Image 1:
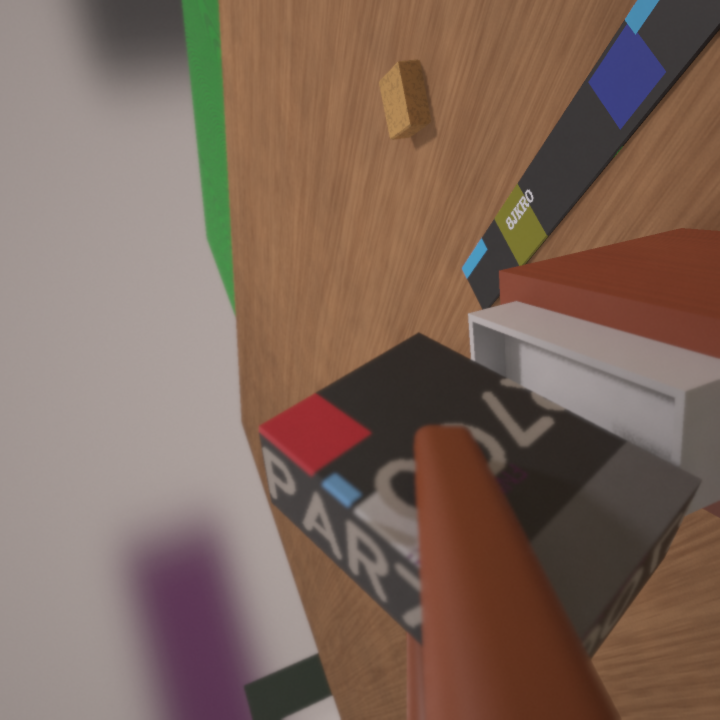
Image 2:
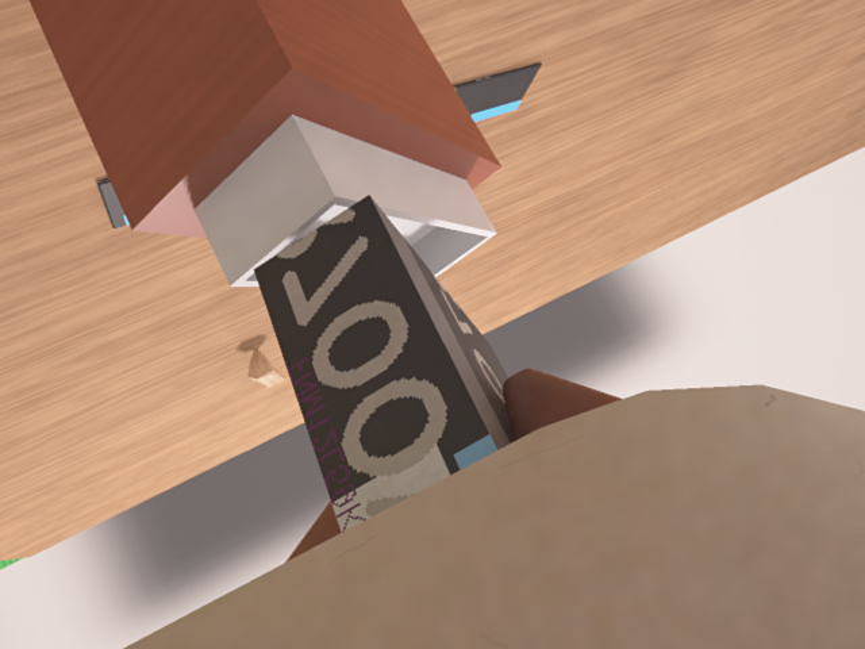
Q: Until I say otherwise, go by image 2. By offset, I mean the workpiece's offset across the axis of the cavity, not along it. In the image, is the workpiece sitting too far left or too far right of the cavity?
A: Left
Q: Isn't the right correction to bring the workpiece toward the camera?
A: No
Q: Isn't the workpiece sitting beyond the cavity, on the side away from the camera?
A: No
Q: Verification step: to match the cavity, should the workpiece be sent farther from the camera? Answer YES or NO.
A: YES
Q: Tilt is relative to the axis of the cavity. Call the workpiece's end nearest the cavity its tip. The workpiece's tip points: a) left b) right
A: b
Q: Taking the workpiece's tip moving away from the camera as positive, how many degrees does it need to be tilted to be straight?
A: -19°
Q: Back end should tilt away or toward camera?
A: away
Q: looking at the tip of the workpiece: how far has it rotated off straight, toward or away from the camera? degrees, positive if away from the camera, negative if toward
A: +19°
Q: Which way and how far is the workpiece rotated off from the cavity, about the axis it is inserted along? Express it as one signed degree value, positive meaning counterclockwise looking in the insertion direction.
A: -17°
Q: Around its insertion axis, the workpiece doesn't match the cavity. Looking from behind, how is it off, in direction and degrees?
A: Clockwise by 17°
